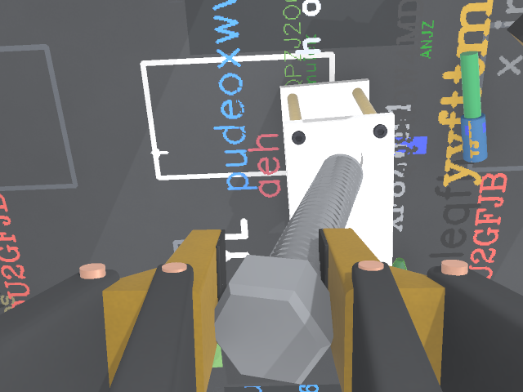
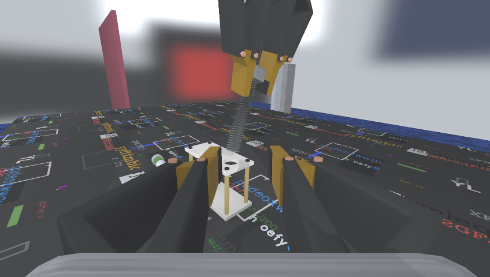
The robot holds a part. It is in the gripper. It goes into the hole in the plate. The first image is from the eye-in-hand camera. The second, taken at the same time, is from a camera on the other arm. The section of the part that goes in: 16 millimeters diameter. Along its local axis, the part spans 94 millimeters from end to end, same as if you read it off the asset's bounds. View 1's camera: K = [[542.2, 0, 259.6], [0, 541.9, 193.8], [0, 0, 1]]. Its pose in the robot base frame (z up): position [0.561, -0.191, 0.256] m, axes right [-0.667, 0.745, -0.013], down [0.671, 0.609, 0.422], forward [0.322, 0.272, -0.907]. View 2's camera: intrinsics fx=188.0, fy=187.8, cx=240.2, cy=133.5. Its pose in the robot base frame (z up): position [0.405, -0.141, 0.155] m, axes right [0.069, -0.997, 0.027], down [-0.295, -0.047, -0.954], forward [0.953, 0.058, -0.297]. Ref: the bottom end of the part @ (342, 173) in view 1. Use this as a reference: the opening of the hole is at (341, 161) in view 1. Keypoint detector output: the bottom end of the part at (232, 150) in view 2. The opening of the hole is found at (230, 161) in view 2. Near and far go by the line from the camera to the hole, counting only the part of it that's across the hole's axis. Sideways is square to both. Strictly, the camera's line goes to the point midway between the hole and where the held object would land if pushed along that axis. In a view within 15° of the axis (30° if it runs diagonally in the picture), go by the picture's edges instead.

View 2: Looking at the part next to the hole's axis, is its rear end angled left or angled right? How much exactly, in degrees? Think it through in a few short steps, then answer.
Tip at (232, 150)
50 mm back along its center line: (243, 107)
If it were straight, that would be at (233, 106)
The difference has a component of 10.9 px right
At about 0.93 px/mm, that's 10.9 / 0.93 = 11.7 mm
Its rear end leans asin(11.7 / 50) = 14° that way, so its tip points left
So: Right, 14 degrees
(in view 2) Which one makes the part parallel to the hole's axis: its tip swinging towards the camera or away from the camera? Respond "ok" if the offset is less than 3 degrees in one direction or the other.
Away
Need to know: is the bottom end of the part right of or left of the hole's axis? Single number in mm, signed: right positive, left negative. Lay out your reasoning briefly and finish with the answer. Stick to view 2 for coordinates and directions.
Tip at (232, 150), hole at (230, 161)
Gap along the axis ≈ 13.7 mm
Pushed straight in, it lands at (232, 161)
Its miss has a component of 1.4 px right
Scale that way ≈ 0.87 px/mm
Offset = 1.4 / 0.87 = 1.6 mm
So: 1.6
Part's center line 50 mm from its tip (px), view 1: (310, 240)
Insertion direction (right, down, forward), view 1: [0.01, -0.42, 0.91]
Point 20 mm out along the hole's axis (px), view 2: (231, 145)
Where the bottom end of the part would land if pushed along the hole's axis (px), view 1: (337, 159)
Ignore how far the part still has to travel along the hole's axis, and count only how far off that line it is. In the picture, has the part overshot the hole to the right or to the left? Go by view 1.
It has overshot to the left.
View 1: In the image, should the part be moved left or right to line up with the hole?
Right
